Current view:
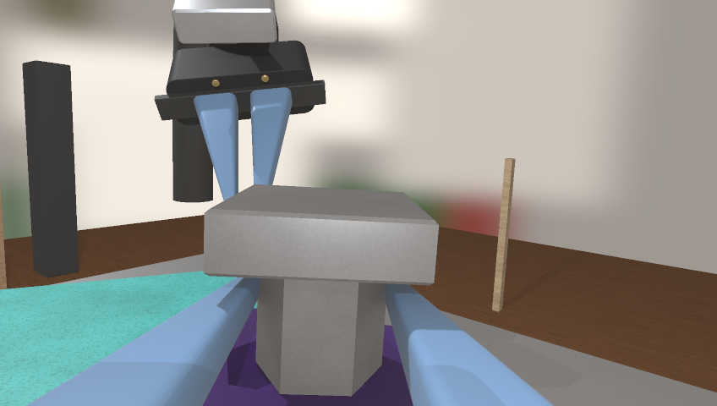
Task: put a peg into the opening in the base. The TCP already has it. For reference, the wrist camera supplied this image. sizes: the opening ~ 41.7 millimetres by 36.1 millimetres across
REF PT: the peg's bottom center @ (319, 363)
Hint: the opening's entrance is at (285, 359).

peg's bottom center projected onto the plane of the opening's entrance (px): (319, 364)
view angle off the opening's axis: 62°

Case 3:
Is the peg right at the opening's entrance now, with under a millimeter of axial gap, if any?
yes

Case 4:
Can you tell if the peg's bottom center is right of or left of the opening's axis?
right

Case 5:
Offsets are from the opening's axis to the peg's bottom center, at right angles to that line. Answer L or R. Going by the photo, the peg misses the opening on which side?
R

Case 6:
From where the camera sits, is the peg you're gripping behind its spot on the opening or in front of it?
In front

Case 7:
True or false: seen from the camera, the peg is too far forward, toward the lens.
True
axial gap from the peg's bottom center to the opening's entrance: 0.5 mm
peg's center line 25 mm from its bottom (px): (322, 288)

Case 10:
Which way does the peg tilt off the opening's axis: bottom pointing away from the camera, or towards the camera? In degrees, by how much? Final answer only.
0°

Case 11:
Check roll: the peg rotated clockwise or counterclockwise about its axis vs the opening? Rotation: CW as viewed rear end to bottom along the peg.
counterclockwise

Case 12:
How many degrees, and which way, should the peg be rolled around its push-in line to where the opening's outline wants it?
14° clockwise.
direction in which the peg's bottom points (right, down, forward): [-0.06, 0.99, 0.13]
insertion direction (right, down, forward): [-0.04, 0.99, 0.13]
